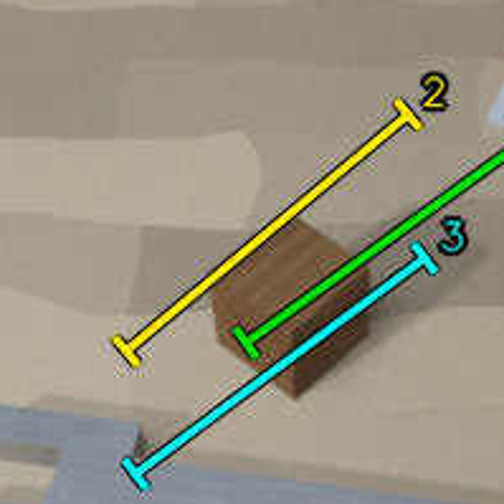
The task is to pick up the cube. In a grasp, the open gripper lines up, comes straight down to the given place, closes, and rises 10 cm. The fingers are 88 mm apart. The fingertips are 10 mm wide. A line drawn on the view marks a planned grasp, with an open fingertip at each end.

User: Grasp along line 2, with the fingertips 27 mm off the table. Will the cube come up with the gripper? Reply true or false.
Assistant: false
